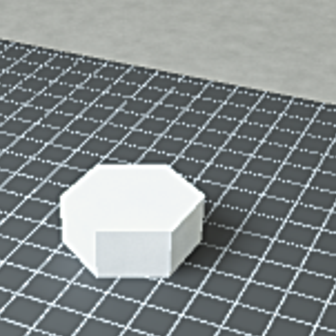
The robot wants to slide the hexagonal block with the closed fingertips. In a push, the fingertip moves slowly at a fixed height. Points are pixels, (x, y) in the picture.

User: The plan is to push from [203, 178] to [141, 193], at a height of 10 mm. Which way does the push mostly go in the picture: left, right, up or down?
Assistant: left

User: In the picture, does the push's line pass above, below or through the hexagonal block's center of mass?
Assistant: Above it

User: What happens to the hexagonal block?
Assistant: It slides, and turns counterclockwise by about 20° (seen from above).
